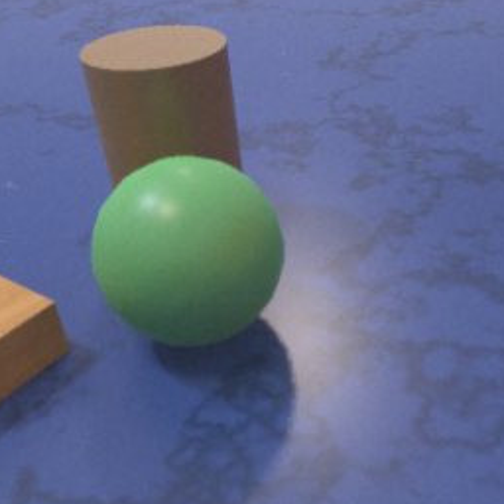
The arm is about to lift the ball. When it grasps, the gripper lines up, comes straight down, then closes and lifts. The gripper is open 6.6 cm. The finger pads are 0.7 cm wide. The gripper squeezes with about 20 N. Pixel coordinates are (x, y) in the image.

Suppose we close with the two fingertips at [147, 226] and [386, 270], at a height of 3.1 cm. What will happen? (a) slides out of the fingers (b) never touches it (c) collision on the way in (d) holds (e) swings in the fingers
c
